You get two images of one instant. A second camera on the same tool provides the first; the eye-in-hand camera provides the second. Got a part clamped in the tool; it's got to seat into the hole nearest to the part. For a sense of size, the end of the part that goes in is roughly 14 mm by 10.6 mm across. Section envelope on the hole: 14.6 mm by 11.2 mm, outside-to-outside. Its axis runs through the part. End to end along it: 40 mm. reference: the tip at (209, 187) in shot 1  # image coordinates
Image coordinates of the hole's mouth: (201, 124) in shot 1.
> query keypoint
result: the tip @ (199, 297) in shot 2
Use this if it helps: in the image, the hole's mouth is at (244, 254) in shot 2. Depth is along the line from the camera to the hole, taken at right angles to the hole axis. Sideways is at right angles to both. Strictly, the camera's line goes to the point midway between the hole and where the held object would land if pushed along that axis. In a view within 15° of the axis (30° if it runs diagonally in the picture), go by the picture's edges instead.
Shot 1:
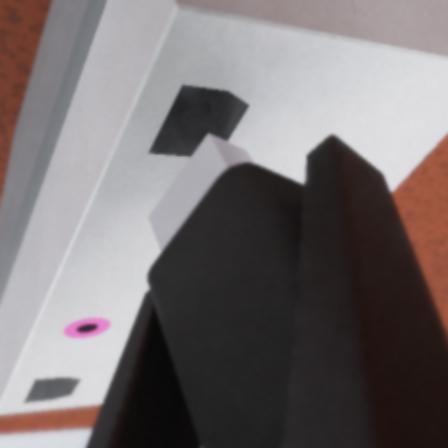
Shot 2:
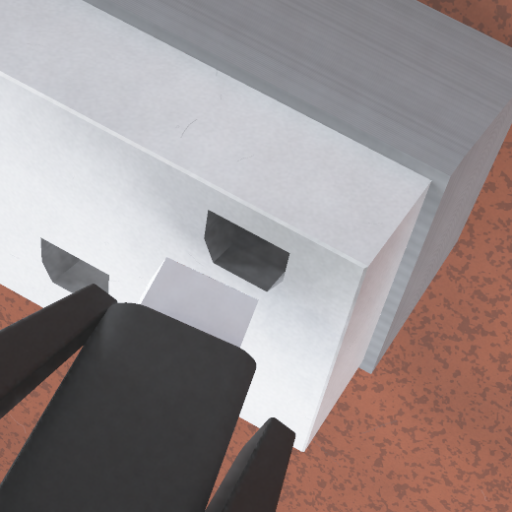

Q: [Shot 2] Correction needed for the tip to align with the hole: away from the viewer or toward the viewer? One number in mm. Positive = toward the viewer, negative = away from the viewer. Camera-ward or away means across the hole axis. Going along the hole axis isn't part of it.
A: -1.2
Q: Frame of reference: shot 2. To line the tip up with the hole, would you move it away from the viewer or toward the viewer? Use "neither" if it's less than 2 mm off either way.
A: neither
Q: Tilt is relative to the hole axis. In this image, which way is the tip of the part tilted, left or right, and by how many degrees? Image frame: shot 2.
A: Left, 16 degrees
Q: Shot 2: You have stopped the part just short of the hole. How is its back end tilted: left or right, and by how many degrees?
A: Right, 16°
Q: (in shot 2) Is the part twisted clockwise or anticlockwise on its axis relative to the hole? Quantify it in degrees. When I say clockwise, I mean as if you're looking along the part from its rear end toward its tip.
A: 18 deg clockwise
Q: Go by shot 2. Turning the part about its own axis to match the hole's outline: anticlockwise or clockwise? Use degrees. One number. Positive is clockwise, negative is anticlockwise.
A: -18
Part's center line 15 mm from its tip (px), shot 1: (249, 266)
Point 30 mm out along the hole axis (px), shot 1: (252, 321)
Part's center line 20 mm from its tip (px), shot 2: (139, 423)
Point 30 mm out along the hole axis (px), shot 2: (99, 403)
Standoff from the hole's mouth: 11.1 mm
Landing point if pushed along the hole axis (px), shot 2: (245, 249)
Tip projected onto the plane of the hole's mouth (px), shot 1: (193, 123)
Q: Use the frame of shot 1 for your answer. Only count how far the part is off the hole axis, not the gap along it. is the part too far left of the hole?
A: yes
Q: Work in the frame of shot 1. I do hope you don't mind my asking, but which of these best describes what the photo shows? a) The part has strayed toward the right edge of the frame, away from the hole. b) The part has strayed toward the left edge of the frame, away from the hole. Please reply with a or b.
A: b
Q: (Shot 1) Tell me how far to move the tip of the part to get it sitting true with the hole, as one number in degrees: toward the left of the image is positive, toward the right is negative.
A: -9°
